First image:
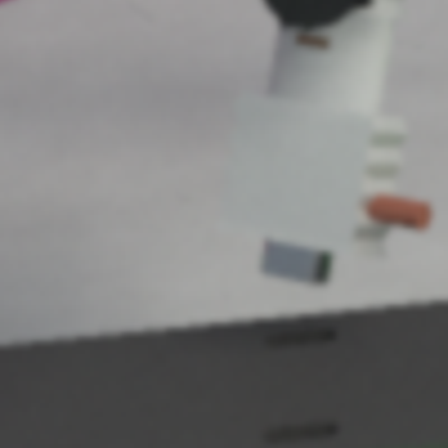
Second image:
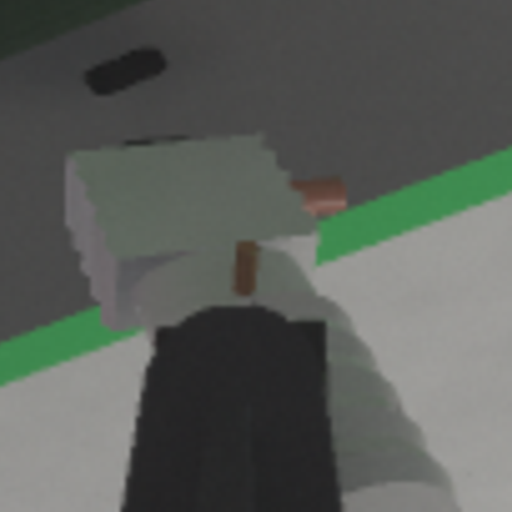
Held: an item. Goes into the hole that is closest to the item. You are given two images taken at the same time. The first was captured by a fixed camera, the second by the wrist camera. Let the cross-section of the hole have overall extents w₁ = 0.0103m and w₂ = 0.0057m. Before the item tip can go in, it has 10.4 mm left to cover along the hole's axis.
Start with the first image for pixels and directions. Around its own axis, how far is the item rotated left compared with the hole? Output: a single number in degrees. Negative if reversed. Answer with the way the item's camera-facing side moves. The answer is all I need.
32

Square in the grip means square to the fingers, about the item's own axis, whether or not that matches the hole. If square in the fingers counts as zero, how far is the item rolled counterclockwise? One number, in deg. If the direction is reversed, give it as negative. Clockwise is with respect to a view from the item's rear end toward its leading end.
-24

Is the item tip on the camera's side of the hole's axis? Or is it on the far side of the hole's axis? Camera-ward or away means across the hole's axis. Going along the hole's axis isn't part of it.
Camera's side

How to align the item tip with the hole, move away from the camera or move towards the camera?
Away

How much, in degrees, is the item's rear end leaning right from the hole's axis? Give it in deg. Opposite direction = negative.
15

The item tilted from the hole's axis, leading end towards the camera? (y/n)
Yes
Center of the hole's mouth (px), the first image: (299, 337)
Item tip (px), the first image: (294, 278)
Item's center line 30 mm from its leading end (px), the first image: (328, 69)
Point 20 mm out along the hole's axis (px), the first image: (286, 205)
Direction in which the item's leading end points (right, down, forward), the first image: [-0.16, 0.99, -0.03]
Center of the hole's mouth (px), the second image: (125, 71)
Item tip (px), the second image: (153, 156)
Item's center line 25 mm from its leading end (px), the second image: (217, 281)
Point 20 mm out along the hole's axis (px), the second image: (148, 203)
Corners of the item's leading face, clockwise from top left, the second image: (116, 141), (192, 134), (189, 169), (114, 177)
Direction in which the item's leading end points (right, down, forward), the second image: [-0.34, -0.45, 0.83]
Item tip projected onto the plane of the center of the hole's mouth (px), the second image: (141, 90)
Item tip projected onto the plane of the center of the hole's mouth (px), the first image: (301, 348)

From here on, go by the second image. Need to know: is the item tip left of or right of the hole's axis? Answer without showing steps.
Right
